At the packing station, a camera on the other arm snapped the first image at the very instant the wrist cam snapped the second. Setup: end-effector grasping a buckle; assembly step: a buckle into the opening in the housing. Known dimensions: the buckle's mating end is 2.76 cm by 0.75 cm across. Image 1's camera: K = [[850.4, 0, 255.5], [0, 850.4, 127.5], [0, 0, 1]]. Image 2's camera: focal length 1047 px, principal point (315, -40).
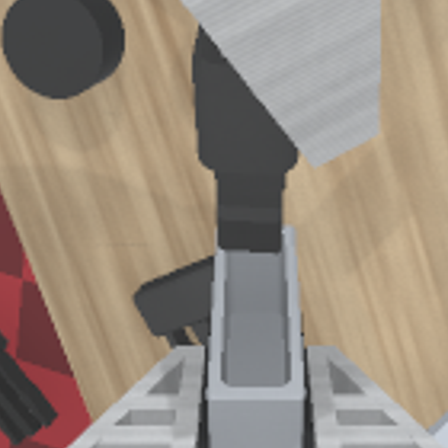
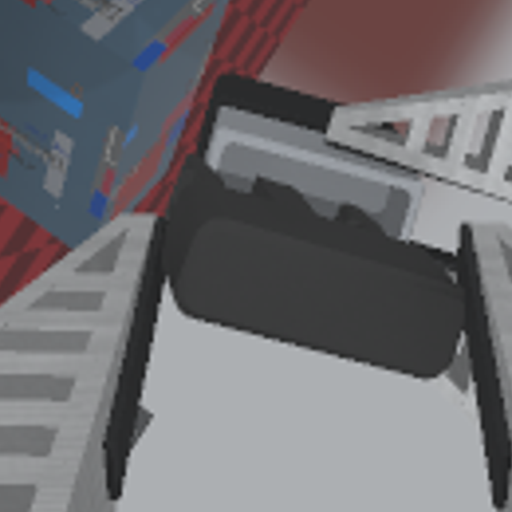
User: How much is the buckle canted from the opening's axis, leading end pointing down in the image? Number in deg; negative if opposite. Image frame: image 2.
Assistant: -3
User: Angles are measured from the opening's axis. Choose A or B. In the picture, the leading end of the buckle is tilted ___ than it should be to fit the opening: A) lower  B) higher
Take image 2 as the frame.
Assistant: B
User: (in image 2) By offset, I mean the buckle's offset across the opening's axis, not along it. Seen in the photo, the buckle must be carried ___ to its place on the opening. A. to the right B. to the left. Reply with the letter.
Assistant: A
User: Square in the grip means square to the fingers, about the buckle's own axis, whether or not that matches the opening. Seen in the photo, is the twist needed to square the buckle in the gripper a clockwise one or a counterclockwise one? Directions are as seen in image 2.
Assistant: It's a counterclockwise twist.
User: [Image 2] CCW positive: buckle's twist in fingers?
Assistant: -20°
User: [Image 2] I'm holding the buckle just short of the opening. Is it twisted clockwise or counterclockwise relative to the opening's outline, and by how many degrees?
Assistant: Clockwise, 5 degrees.
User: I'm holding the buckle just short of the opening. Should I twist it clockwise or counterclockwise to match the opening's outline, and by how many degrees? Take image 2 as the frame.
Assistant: Counterclockwise, 5 degrees.
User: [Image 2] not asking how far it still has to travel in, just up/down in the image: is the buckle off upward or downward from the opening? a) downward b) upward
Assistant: b
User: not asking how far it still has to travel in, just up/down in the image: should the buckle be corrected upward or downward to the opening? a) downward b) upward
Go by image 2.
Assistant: a
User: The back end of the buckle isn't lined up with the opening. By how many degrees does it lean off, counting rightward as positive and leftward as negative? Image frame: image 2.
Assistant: +11°
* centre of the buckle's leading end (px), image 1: (257, 174)
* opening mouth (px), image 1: (255, 300)
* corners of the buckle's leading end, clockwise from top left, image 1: (237, 107), (291, 110), (280, 254), (217, 250)
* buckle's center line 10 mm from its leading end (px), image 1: (257, 119)
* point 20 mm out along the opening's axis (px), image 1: (255, 177)
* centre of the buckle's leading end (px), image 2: (265, 207)
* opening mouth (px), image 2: (312, 193)
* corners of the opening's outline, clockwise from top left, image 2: (225, 139), (413, 191), (397, 246), (209, 195)
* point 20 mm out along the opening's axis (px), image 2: (322, 235)
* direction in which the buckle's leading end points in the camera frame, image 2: [-0.26, -0.10, 0.96]
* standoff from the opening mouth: 15.0 mm
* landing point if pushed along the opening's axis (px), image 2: (263, 178)
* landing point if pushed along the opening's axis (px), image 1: (257, 261)
